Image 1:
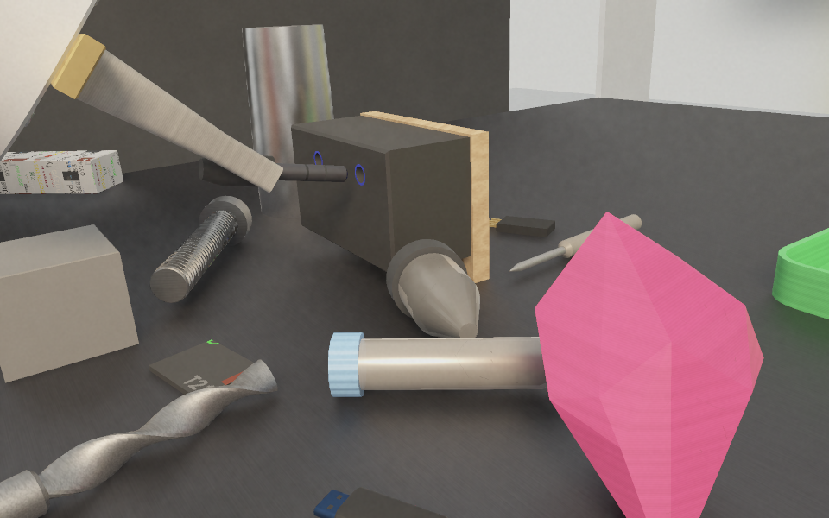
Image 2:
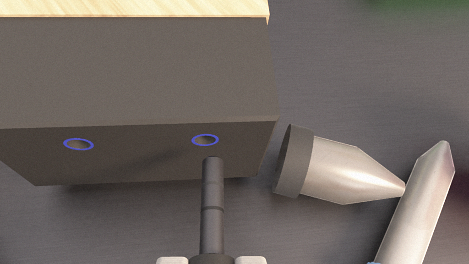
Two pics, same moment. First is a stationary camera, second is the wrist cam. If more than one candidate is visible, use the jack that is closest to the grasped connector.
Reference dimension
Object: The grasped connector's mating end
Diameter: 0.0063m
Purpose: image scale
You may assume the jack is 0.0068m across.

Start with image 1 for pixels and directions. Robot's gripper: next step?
Swing the grasped connector's tail end 11° down in the image, pivoting on its tip. Move the grasped connector 1.3 mm down in the image and 2.4 mm away from the camera. Then guide it straight in.
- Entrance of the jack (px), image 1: (360, 174)
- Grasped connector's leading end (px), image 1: (345, 174)
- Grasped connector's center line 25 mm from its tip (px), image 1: (284, 172)
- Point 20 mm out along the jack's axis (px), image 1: (314, 183)
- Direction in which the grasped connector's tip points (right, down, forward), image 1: [0.86, -0.03, 0.52]
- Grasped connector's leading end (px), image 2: (212, 159)
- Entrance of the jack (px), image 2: (205, 140)
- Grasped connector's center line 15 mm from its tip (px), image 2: (212, 205)
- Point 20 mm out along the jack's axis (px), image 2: (207, 202)
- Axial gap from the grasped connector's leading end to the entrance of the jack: 7.5 mm
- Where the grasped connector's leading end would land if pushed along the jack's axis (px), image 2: (211, 137)
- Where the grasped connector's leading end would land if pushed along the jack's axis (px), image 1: (362, 171)
